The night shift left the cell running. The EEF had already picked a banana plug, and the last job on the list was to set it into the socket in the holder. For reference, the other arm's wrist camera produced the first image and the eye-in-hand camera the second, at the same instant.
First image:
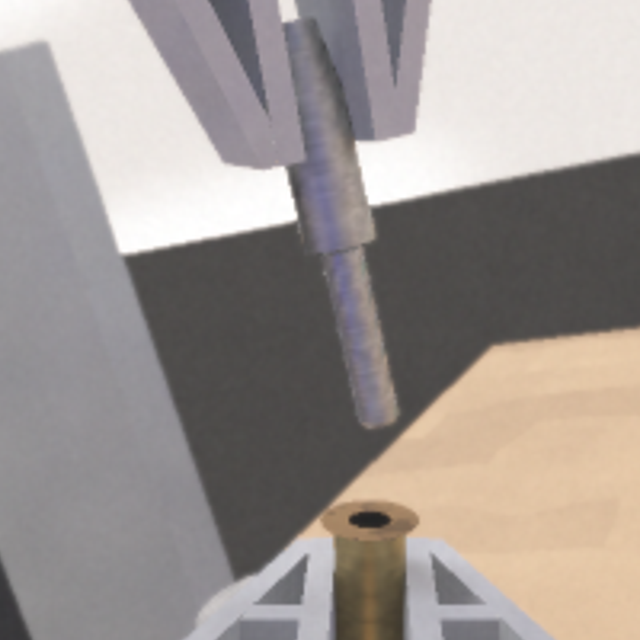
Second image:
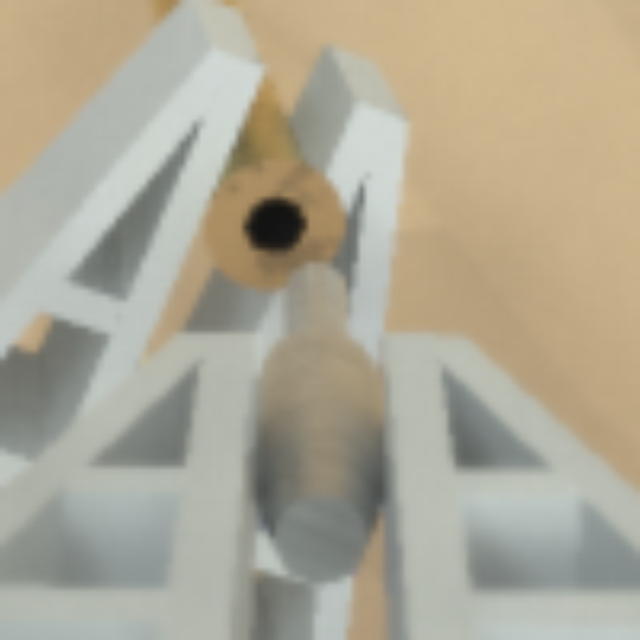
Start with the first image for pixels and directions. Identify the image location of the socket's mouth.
(369,520)
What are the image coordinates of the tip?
(380,423)
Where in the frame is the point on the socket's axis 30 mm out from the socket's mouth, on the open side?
(369,222)
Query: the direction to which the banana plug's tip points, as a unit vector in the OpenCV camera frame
[0.21, 0.97, 0.15]
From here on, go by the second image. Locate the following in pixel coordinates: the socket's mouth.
(275,225)
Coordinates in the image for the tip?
(316,289)
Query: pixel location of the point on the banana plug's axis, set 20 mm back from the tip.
(318,399)
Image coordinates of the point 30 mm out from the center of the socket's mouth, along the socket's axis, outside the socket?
(356,451)
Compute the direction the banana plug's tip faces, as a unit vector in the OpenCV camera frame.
[0.00, -0.12, 0.99]
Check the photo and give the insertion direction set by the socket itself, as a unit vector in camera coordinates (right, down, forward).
[-0.16, -0.27, 0.95]
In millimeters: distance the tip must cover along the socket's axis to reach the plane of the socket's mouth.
9.9 mm
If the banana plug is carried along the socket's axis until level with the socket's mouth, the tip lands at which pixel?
(291,223)
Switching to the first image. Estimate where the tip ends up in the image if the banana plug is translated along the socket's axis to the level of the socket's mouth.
(380,518)
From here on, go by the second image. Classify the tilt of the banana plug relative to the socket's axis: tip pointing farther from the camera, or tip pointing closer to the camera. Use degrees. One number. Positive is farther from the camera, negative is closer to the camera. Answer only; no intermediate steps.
12
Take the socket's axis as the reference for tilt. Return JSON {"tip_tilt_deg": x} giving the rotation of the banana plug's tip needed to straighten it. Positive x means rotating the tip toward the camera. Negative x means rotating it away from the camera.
{"tip_tilt_deg": 12}
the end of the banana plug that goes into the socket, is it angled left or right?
right
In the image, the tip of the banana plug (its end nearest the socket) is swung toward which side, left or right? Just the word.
right
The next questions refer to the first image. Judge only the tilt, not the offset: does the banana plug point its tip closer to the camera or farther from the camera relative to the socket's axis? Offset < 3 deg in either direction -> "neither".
closer
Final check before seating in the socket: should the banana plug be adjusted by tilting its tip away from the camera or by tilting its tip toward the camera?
It should be adjusted by tilting its tip 4° away from the camera.
